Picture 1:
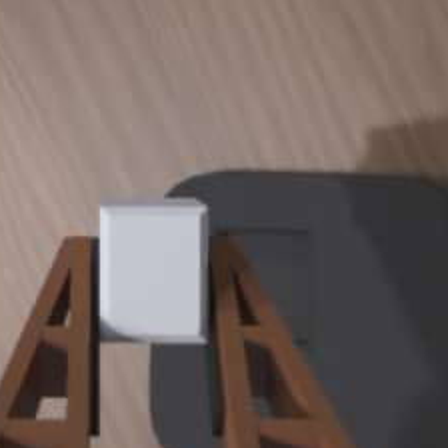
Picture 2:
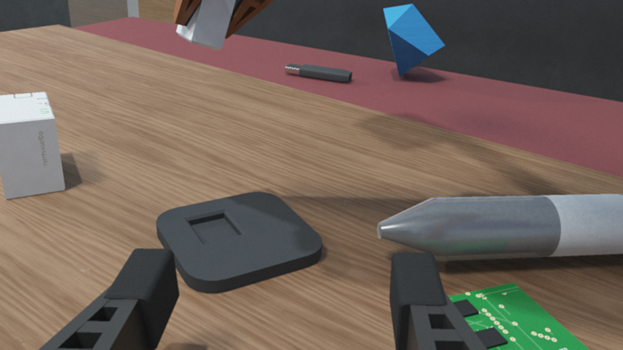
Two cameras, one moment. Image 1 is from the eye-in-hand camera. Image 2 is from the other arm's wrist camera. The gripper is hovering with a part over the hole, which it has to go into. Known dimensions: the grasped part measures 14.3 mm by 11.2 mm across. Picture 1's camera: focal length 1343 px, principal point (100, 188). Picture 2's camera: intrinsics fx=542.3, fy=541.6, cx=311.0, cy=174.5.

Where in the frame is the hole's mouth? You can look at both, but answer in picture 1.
(263, 288)
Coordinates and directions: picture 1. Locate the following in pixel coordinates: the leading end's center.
(147, 257)
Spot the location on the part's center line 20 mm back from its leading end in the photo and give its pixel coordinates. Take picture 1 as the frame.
(154, 275)
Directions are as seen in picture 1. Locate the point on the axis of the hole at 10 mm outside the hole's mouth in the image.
(250, 295)
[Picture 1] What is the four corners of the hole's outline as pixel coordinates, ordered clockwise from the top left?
(219, 232), (309, 236), (307, 345), (218, 339)
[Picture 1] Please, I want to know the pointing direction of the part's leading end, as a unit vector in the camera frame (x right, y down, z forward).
[0.00, -0.04, 1.00]
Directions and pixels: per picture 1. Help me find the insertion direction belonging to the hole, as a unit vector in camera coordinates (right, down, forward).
[0.31, -0.04, 0.95]
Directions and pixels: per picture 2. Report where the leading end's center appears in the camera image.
(198, 42)
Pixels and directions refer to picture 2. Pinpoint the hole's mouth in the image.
(214, 225)
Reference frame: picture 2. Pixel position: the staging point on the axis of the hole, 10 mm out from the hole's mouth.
(214, 202)
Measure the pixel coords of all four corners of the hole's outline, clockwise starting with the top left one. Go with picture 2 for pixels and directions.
(187, 218), (223, 210), (242, 232), (204, 242)
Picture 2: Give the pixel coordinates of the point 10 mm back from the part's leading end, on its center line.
(206, 14)
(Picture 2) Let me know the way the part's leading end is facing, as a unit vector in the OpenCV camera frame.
[-0.33, 0.91, 0.26]
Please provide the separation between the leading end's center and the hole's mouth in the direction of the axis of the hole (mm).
67 mm
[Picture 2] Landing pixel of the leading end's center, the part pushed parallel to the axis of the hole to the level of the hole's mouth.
(202, 212)
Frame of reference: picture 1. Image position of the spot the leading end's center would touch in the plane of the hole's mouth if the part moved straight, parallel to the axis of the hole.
(259, 220)
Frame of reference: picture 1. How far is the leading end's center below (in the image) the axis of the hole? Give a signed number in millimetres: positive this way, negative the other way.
-11
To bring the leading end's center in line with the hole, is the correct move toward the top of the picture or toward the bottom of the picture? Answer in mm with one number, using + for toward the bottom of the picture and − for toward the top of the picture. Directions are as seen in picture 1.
+11
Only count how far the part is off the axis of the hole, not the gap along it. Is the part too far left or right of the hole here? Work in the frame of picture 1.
left
